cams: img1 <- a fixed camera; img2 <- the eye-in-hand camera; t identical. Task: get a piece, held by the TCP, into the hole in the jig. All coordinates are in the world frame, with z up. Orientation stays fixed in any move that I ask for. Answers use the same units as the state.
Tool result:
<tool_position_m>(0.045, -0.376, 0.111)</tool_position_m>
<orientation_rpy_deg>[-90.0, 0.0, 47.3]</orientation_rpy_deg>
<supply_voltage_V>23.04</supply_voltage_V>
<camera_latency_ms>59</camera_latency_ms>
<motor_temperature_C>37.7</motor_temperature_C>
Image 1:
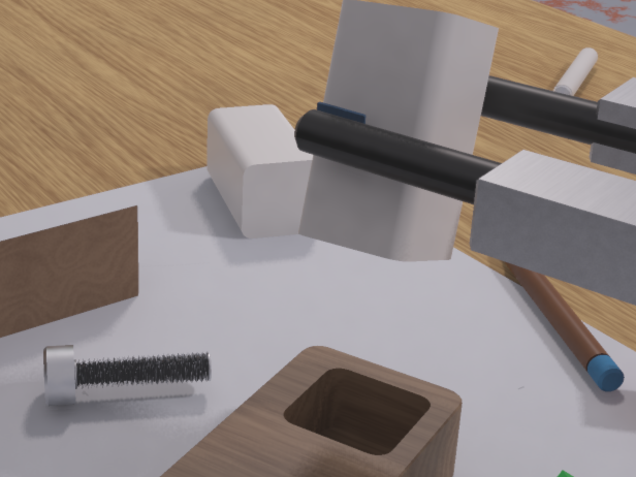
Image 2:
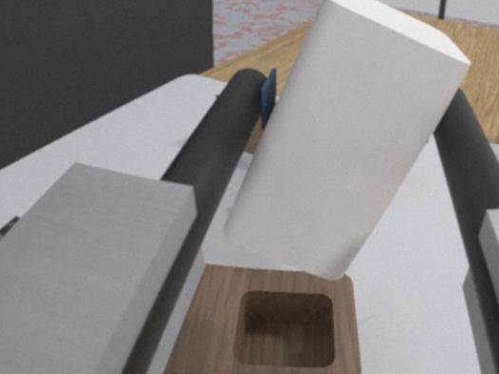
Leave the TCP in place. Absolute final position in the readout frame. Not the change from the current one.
(0.045, -0.376, 0.111)

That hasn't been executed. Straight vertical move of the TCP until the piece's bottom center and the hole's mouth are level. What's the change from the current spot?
(0.000, 0.000, -0.052)

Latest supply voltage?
23.04 V
